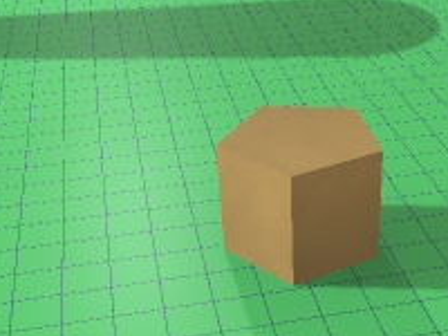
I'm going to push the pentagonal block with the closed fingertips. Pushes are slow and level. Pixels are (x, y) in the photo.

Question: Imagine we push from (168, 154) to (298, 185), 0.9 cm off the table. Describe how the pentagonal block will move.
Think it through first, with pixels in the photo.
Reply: In the photo, it goes mostly right.
The center of mass is at (302, 189). Projected to the push's height, it's at (302, 212).
The push's line passes above the center of mass.
Pushing right, above the center of mass, turns it clockwise.
Answer: It slides, and turns clockwise by about 65° (seen from above).
